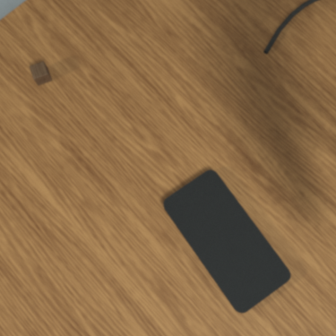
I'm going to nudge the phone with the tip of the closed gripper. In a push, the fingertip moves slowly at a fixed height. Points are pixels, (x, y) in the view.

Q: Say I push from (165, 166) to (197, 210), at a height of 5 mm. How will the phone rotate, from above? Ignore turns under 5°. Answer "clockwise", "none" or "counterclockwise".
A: none
